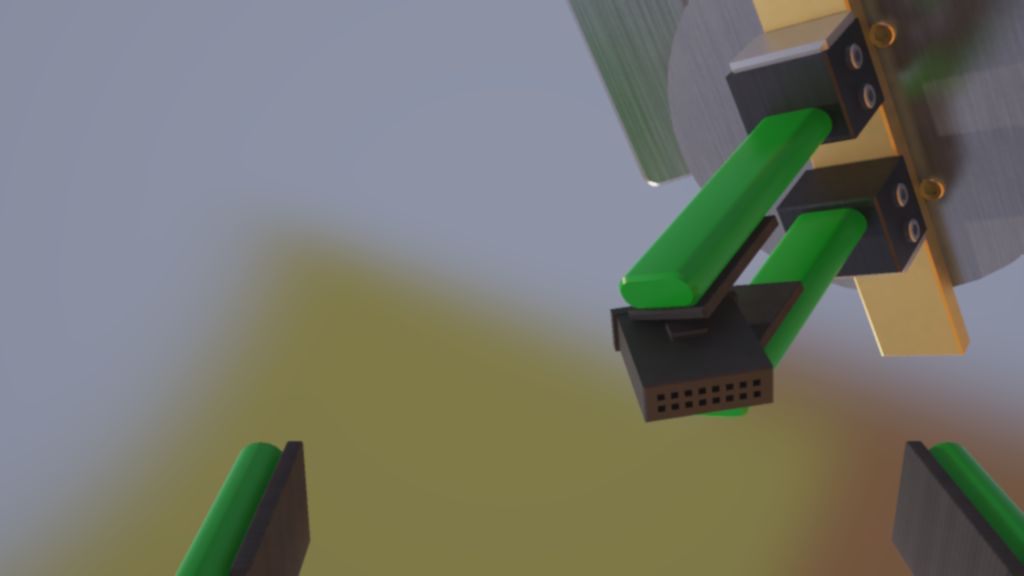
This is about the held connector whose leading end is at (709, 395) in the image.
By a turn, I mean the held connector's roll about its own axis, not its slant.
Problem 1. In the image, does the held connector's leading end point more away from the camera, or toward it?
toward
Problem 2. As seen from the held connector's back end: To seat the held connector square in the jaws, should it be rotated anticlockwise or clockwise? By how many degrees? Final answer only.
clockwise, 18 degrees
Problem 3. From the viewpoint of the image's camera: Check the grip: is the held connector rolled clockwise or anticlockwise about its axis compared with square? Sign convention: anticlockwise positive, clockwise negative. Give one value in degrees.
-18
